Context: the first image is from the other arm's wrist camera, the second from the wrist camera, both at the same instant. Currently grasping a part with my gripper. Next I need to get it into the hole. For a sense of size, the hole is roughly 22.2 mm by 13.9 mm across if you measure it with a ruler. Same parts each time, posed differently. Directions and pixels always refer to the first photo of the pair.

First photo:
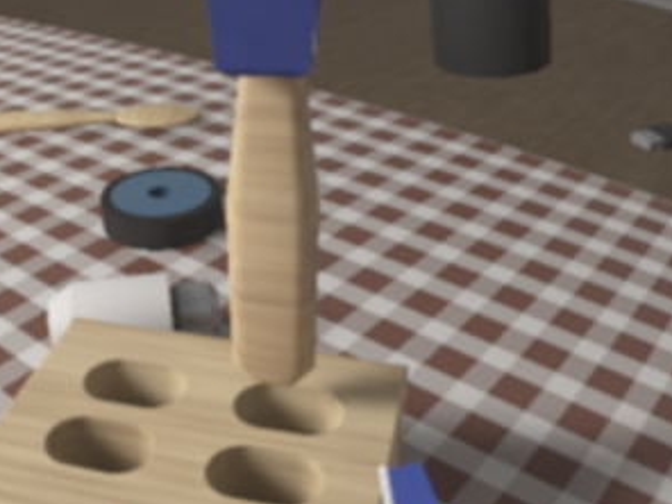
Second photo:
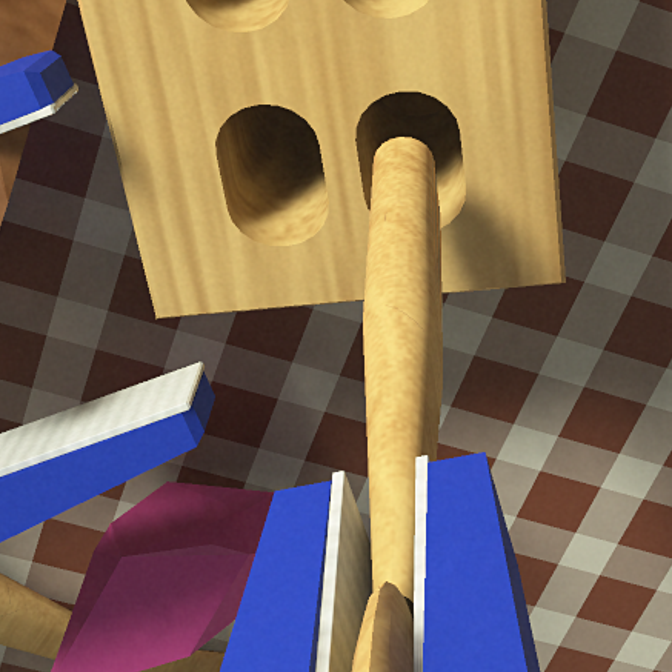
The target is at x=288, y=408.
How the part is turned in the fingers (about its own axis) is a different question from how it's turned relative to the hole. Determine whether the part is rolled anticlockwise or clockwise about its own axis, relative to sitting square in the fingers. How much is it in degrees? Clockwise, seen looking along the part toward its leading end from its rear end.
Clockwise, 7.6°
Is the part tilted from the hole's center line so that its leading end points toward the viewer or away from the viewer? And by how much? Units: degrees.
0.0°
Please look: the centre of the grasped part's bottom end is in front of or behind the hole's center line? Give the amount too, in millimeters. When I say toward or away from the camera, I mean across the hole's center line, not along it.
Behind, 0.6 mm
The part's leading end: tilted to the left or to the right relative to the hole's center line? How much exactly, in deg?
Left, 0.1°

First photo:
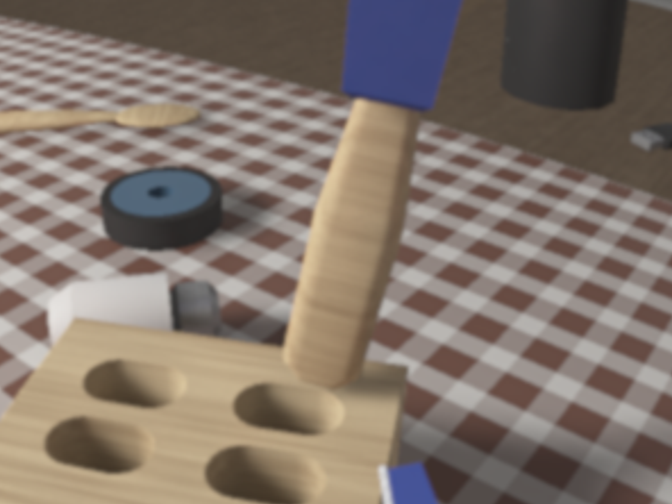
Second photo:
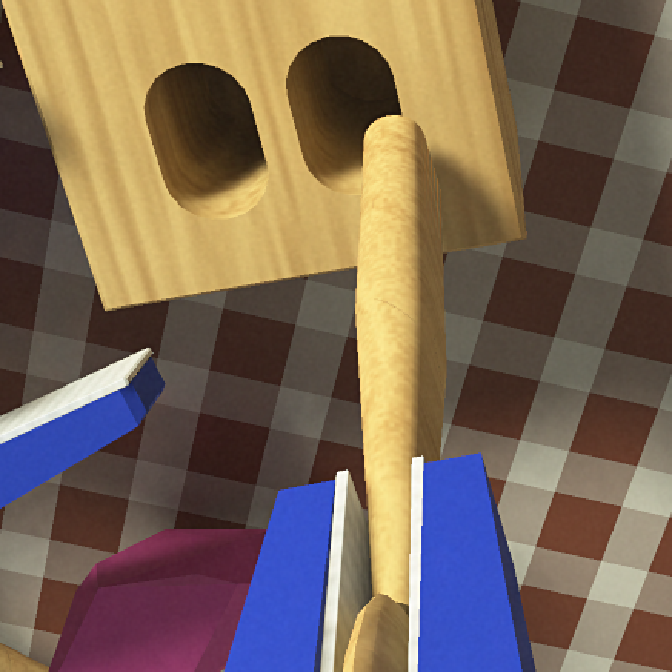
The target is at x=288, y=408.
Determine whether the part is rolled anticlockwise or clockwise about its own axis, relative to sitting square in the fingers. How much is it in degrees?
0.0°
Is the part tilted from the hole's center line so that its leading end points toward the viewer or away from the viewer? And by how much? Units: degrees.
Away, 1.9°
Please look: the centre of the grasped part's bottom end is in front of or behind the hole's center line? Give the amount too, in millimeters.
Behind, 5.4 mm
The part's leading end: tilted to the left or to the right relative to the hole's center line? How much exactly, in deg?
Left, 9.8°

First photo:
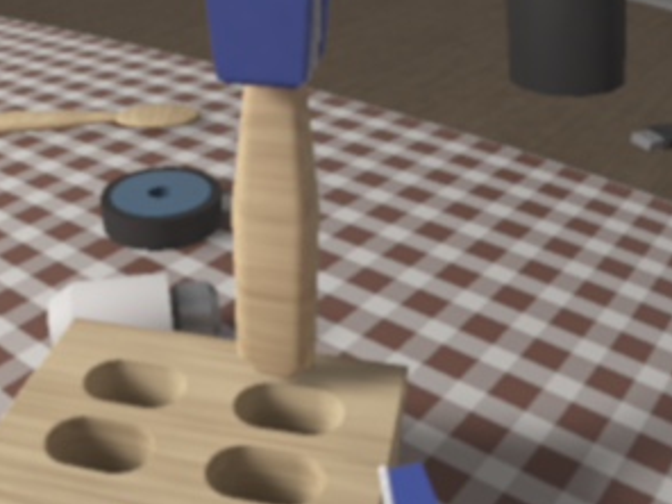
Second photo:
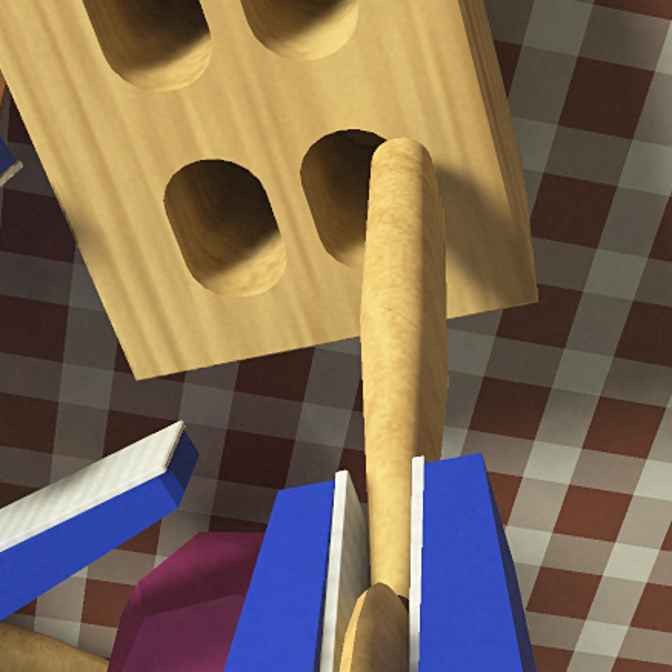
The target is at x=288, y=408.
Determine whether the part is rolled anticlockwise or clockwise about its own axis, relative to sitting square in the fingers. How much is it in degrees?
Clockwise, 1.9°
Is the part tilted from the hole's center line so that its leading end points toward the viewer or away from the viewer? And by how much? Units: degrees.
0.0°
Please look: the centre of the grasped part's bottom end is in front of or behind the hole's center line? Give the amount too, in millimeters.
Behind, 8.4 mm
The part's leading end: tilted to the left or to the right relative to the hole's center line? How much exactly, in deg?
0.0°

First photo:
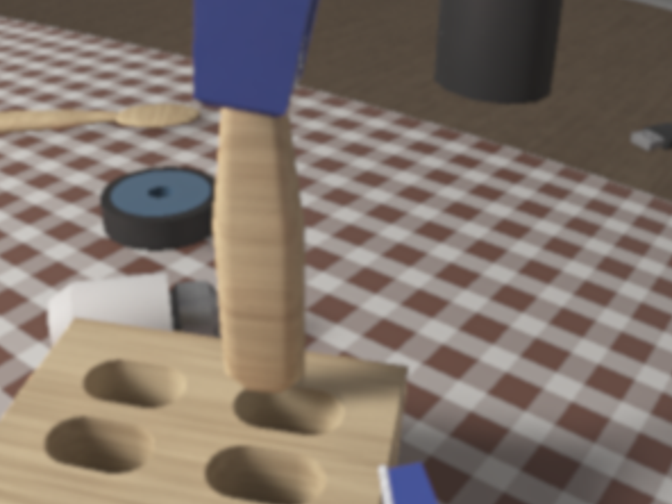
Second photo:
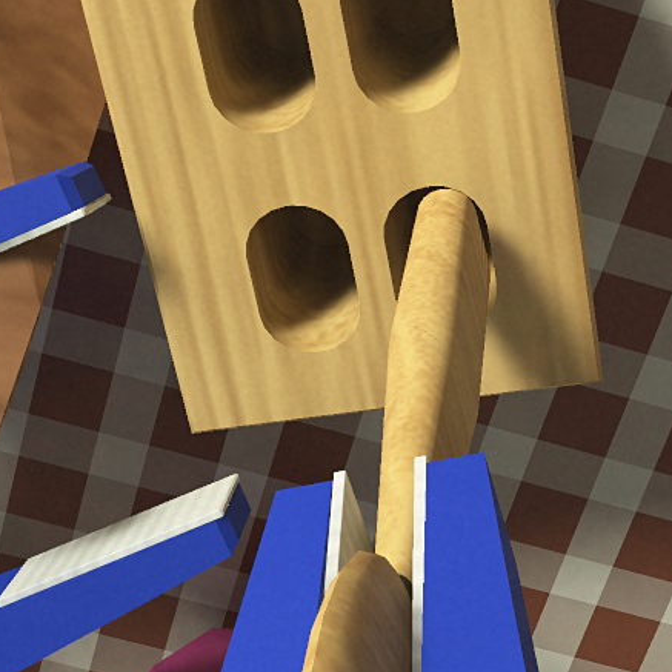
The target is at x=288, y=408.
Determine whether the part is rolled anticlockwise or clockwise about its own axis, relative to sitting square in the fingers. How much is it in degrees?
0.0°
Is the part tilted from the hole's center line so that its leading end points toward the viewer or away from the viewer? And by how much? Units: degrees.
Away, 3.2°
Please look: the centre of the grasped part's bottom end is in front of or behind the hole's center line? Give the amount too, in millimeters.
Behind, 4.1 mm
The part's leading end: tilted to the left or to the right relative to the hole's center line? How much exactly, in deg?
Right, 1.0°

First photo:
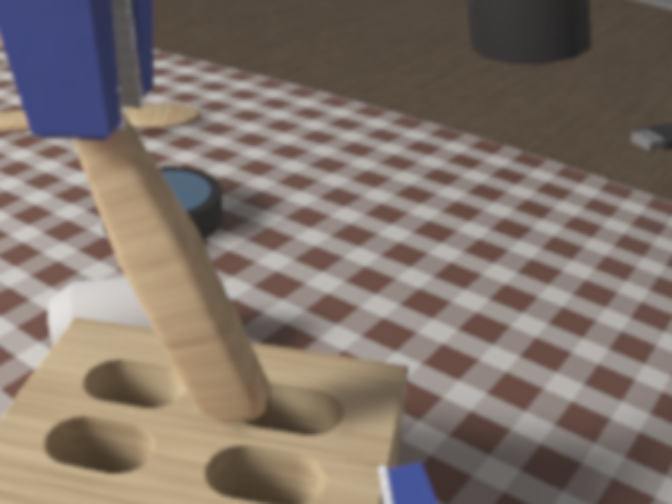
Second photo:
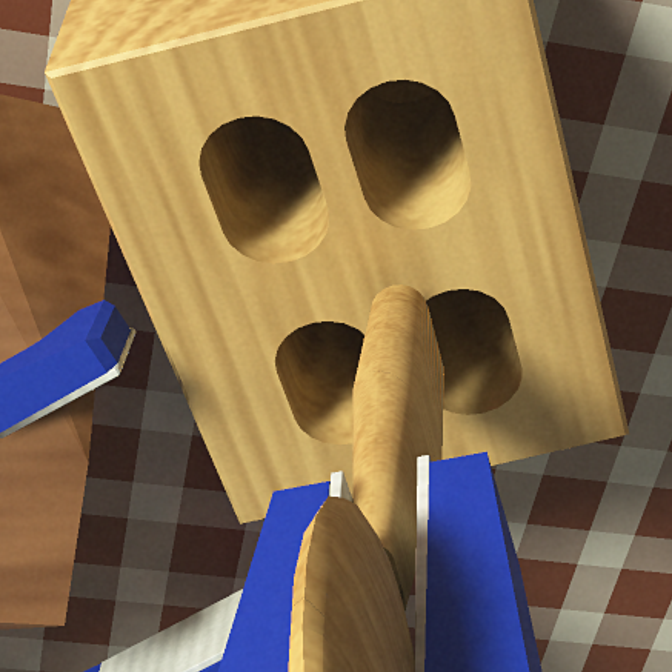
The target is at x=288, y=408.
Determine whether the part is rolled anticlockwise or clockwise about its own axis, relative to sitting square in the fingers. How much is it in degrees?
Anticlockwise, 1.4°
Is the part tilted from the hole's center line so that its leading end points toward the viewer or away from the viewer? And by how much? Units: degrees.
Toward, 6.4°
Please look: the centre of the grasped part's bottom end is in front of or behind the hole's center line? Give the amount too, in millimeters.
In front, 4.3 mm
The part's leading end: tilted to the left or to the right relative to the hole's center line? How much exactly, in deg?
Right, 21.1°
